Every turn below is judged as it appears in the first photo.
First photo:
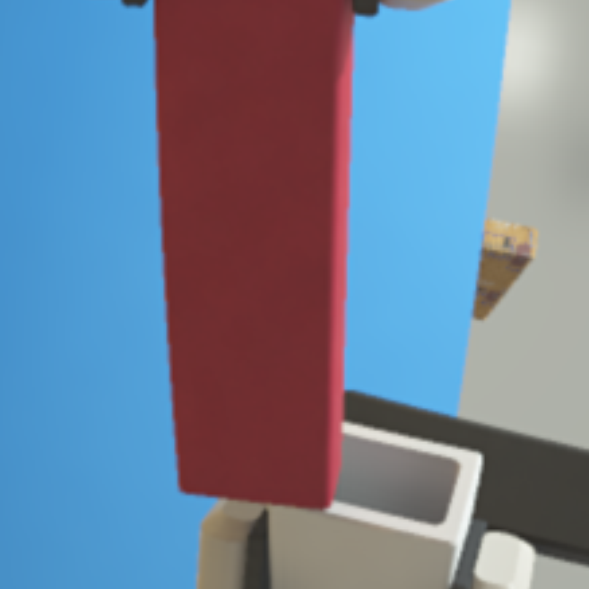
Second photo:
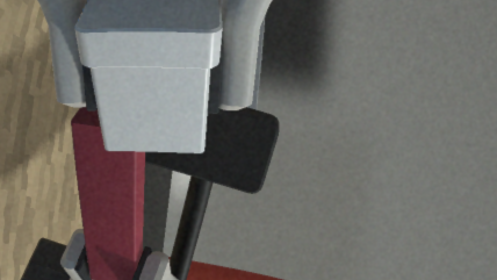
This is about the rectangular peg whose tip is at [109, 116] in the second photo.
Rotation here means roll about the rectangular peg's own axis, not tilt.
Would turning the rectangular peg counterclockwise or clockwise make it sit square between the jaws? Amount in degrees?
counterclockwise, 7°
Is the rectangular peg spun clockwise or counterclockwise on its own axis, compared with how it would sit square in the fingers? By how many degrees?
clockwise, 7°
